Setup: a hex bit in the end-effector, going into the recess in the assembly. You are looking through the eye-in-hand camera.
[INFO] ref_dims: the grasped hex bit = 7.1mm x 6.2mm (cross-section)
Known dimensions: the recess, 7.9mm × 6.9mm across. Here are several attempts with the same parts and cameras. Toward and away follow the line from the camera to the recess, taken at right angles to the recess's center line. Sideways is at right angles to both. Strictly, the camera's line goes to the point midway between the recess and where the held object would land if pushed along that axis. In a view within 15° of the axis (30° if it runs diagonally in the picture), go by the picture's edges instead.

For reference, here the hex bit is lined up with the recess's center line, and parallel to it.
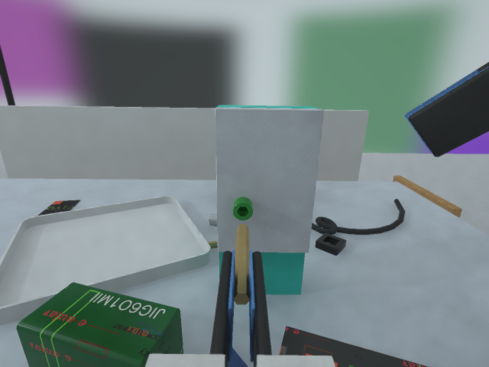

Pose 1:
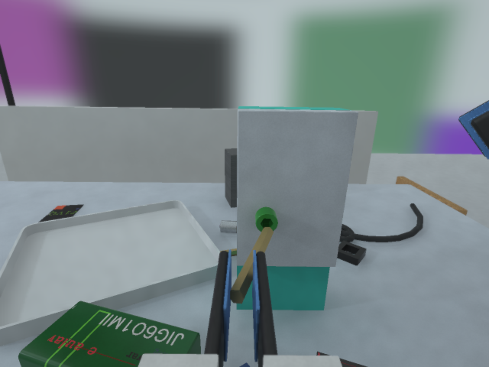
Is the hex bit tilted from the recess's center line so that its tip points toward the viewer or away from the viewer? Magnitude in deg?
Away, 5°
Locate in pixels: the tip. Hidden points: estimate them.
(267, 231)

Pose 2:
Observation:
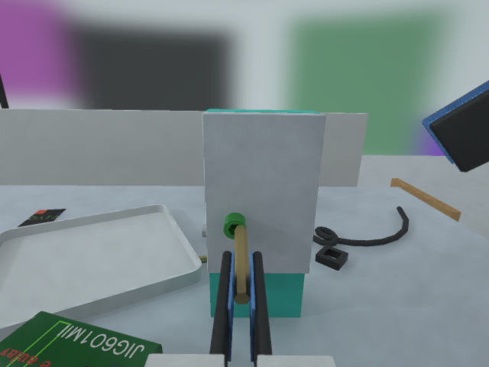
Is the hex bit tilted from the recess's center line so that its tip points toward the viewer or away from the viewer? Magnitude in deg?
Away, 1°
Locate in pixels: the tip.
(240, 229)

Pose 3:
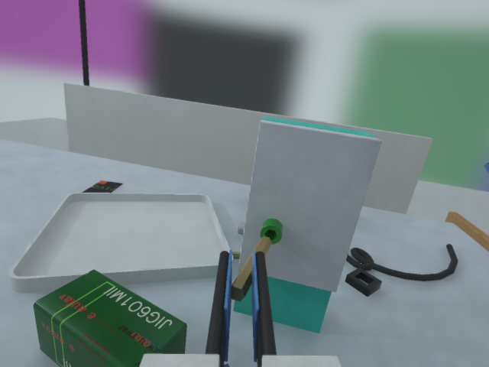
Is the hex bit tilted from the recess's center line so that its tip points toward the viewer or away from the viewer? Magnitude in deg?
Away, 8°
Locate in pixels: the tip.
(265, 241)

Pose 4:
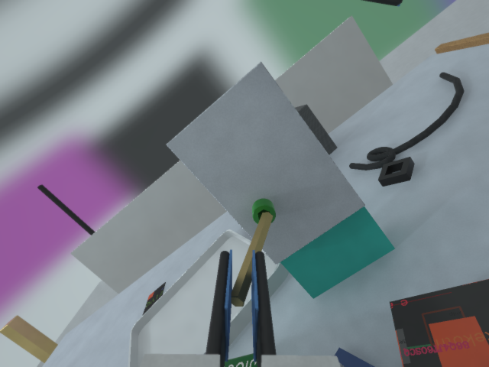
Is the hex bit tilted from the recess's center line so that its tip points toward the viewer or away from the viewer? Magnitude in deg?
Toward, 9°
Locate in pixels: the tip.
(267, 216)

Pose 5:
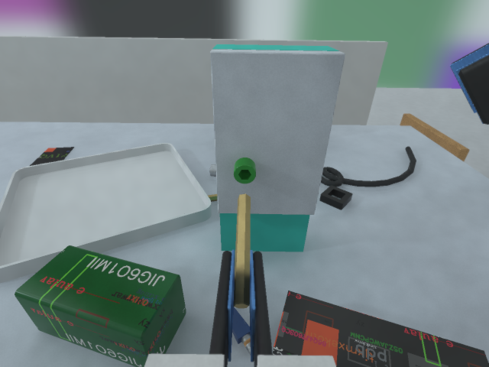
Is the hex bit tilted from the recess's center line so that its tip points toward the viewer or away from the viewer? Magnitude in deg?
Toward, 16°
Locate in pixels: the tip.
(244, 197)

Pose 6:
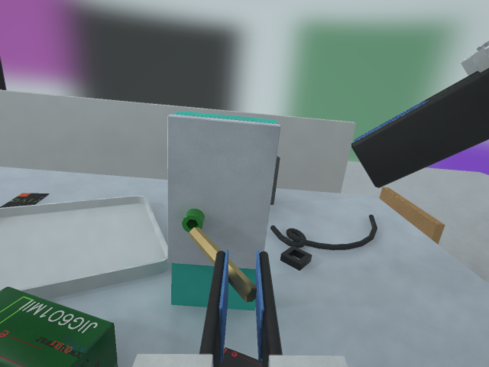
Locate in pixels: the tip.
(194, 232)

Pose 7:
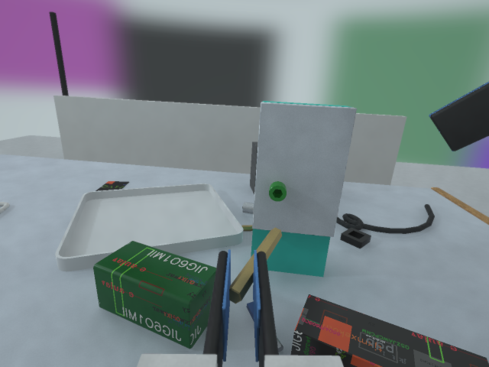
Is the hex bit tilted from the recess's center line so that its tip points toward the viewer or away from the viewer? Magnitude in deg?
Away, 1°
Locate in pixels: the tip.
(276, 232)
